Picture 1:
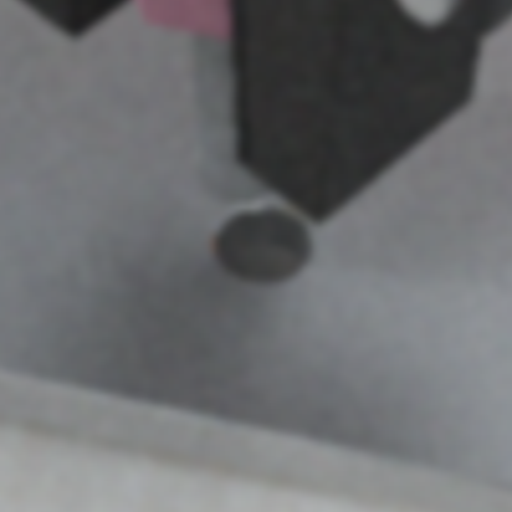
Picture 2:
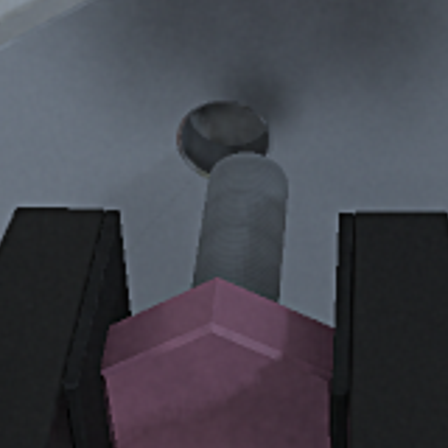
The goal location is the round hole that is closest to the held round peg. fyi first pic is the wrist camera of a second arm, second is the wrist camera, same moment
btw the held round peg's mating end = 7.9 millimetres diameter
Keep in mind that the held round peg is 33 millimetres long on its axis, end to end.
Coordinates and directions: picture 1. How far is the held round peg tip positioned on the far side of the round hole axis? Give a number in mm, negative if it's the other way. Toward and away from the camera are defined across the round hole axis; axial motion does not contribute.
2.3
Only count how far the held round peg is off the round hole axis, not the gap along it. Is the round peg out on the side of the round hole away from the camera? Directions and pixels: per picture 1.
Yes
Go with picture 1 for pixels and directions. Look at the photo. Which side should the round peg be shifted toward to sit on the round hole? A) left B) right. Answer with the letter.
B
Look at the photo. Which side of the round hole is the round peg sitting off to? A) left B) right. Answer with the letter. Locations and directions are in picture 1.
A
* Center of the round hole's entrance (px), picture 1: [263, 241]
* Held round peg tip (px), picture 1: [239, 172]
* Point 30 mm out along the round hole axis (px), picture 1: [256, 18]
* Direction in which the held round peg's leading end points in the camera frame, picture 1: [-0.08, 0.57, 0.82]
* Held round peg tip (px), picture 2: [248, 185]
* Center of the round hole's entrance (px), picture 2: [224, 142]
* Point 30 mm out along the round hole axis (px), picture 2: [194, 331]
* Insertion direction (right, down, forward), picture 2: [0.01, -0.52, 0.86]
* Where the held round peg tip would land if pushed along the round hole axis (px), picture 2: [253, 144]
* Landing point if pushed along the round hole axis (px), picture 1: [241, 223]
